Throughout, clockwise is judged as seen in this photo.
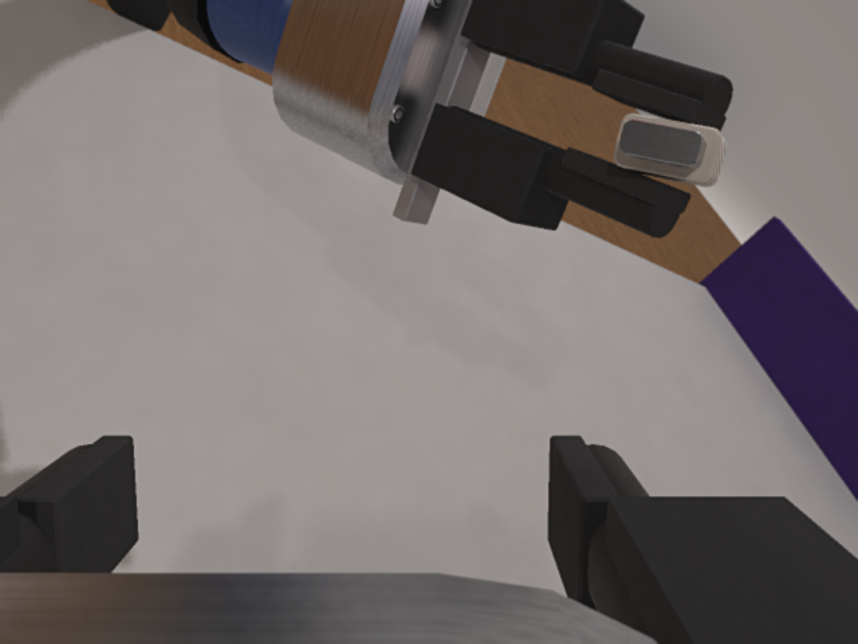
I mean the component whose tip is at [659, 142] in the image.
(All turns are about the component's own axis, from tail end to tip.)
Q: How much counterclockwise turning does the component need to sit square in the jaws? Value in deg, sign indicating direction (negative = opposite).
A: -9
